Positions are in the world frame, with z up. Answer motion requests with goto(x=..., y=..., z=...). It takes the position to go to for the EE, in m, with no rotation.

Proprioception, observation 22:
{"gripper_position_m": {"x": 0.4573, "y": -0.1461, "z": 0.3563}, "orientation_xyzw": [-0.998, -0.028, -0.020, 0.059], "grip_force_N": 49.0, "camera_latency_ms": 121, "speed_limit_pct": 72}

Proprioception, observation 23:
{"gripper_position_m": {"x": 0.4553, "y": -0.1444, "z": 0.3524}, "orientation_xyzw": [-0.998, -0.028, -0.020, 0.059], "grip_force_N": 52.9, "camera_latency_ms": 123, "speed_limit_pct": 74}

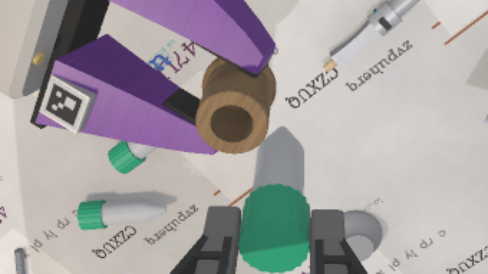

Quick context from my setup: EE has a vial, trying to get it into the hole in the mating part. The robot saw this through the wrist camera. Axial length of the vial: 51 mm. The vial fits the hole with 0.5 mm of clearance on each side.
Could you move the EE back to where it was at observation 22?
goto(x=0.4573, y=-0.1461, z=0.3563)
